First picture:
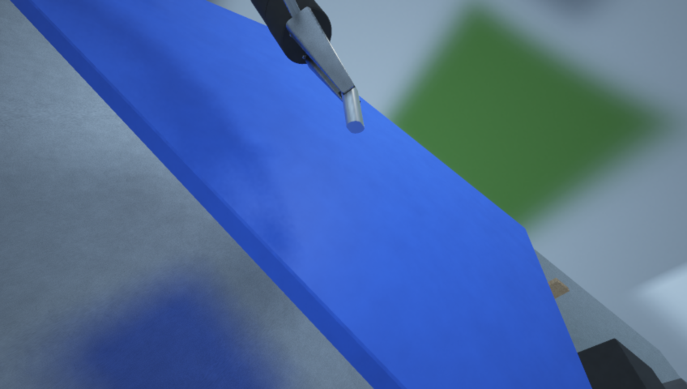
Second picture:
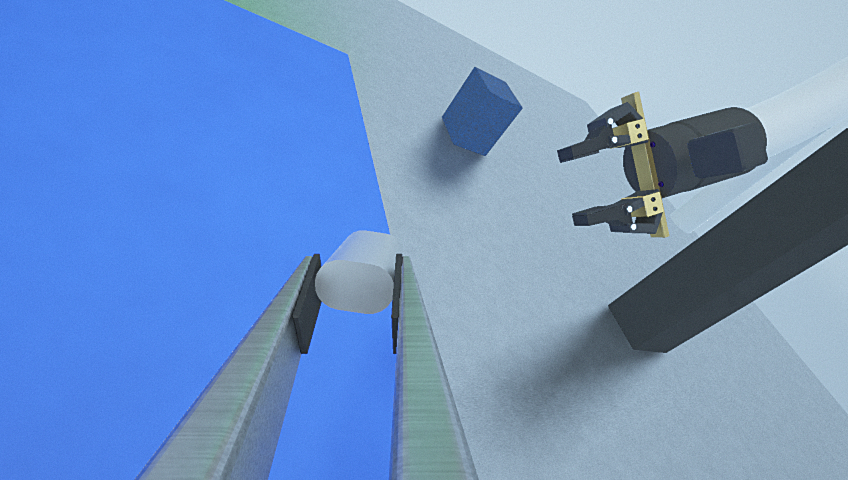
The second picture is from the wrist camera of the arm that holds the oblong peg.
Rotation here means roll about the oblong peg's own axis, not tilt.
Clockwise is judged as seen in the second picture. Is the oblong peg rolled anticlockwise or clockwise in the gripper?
Clockwise
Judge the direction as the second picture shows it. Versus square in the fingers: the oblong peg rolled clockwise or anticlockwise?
Clockwise
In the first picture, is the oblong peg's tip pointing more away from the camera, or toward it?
Toward
